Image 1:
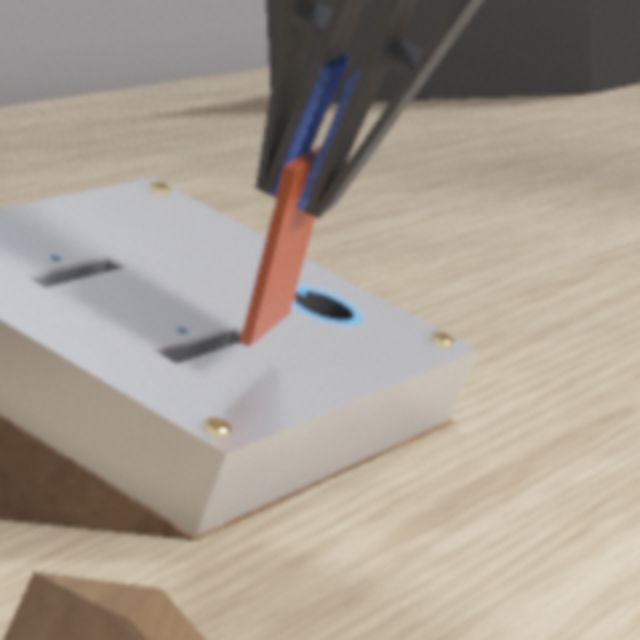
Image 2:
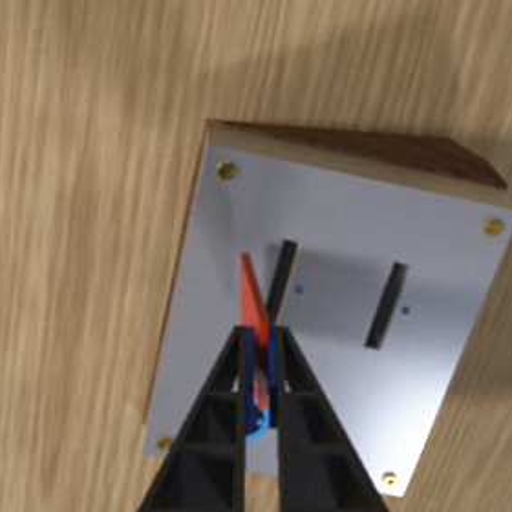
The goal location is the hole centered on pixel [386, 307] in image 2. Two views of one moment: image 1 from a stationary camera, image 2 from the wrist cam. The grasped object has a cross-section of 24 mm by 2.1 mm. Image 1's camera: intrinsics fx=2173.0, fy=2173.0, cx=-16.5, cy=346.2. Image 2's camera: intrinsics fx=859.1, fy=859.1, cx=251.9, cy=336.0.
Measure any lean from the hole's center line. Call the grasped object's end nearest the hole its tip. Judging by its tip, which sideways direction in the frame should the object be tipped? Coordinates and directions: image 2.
Right
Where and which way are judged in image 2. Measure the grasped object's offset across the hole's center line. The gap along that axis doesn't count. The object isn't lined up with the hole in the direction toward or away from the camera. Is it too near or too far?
Too near
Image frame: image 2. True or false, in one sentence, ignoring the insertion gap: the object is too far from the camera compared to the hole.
False, it is not too far from the camera.
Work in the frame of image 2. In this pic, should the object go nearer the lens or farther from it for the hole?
Farther
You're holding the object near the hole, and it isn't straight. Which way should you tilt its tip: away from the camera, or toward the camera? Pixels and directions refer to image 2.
away
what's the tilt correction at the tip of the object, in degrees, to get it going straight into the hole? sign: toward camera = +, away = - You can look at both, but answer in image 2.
-3°
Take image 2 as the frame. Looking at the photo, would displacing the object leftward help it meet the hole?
No
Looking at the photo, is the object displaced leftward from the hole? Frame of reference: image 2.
Yes
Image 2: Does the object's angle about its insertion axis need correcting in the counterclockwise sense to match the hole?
No.
